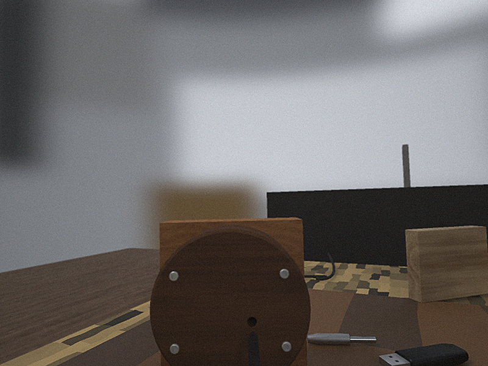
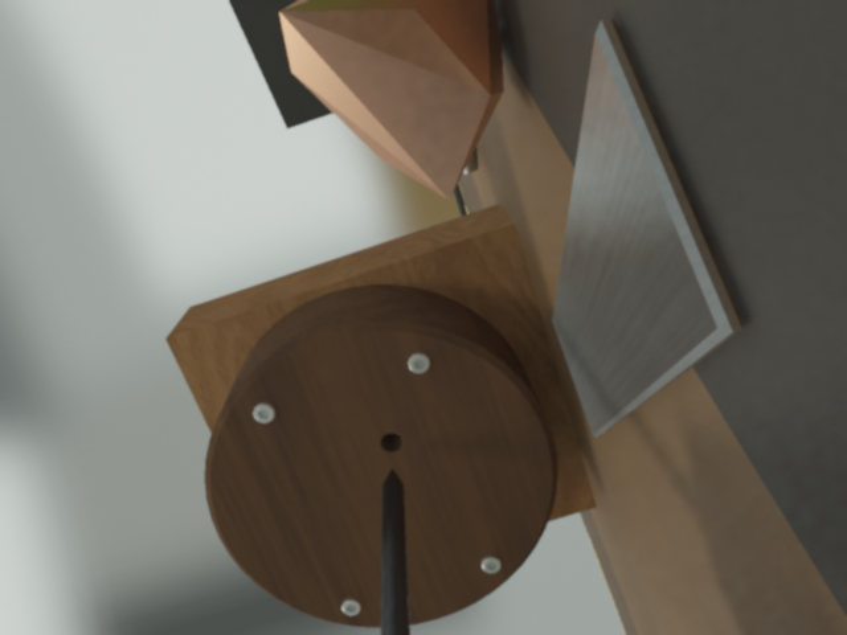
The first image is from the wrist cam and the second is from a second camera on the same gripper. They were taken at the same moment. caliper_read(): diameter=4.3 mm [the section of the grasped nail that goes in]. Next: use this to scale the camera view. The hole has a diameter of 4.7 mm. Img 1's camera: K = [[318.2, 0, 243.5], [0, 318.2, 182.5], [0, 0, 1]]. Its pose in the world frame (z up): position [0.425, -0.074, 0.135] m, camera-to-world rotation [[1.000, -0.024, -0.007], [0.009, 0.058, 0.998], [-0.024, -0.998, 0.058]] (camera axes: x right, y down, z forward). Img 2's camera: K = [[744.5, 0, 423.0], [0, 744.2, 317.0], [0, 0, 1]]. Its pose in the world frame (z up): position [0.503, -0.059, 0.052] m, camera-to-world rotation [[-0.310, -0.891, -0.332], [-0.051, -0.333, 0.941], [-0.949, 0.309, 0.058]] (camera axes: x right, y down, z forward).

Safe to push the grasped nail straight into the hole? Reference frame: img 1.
Yes. It's lined up and straight, so guide it straight in.
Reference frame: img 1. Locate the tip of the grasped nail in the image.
(252, 331)
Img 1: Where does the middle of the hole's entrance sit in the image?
(252, 322)
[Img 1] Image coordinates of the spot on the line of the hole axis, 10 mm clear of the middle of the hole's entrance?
(252, 330)
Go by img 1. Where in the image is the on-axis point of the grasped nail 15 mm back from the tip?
(253, 346)
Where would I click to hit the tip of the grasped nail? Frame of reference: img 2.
(392, 470)
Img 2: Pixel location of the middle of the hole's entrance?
(392, 443)
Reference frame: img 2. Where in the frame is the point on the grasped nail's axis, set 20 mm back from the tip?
(393, 529)
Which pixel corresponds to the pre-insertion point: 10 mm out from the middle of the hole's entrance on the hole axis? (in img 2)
(392, 467)
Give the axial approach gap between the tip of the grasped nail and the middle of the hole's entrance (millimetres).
11
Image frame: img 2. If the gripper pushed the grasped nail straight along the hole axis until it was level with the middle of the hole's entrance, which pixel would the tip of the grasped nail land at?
(391, 442)
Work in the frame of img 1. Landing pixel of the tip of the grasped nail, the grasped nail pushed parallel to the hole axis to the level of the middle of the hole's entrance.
(252, 322)
